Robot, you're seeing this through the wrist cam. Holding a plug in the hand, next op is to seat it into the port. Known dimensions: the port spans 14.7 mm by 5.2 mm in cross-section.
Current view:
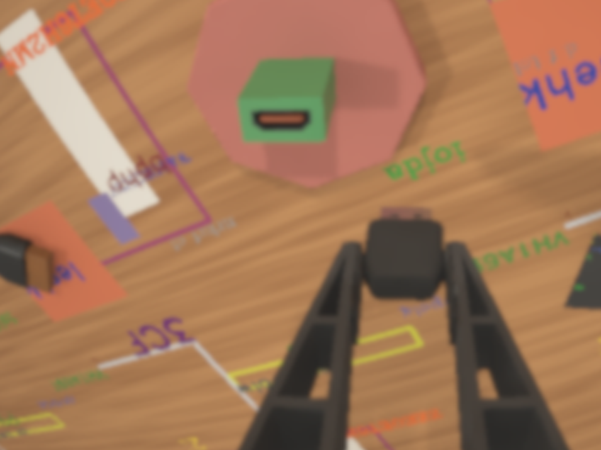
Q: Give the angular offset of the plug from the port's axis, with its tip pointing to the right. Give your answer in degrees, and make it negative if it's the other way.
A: 2
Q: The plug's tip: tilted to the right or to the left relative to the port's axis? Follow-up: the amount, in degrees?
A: 2° right
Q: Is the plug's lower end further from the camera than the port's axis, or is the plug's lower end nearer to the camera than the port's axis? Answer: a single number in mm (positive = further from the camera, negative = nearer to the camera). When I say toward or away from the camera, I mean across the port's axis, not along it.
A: 21.9
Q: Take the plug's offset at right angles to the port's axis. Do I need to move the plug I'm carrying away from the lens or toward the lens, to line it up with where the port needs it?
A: I need to move it toward the lens.
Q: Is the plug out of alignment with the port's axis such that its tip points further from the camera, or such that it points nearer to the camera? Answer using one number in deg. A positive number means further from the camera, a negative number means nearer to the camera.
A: 0
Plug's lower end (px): (406, 213)
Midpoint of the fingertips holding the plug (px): (403, 257)
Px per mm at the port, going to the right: 3.8
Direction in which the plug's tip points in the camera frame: [0.04, -0.58, 0.82]
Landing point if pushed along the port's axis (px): (406, 210)
